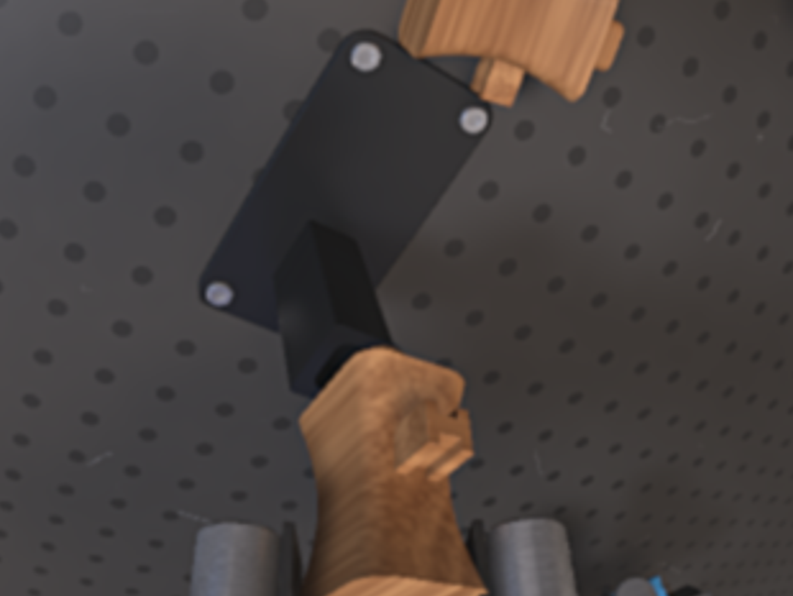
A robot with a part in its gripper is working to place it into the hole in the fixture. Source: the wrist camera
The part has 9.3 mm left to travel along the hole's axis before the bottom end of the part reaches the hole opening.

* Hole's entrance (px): (342, 369)
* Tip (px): (378, 366)
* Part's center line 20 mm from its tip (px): (380, 466)
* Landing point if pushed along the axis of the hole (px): (367, 333)

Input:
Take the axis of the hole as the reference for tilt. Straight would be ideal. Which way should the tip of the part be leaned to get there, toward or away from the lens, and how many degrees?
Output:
Away from the lens, 9.0°

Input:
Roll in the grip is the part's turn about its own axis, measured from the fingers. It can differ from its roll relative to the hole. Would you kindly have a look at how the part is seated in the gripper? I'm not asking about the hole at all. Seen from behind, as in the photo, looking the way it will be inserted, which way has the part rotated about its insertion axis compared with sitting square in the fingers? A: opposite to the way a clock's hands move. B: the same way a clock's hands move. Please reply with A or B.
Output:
B

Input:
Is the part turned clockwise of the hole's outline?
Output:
No.

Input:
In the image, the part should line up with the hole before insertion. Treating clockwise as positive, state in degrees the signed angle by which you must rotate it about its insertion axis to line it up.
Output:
+5.4°

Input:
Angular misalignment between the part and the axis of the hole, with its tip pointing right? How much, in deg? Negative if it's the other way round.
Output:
12.3

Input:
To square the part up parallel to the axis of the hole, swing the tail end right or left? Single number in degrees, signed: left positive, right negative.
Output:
-12.3

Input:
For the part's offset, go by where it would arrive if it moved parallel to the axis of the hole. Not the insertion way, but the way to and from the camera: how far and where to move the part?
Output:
6.8 mm farther from the camera
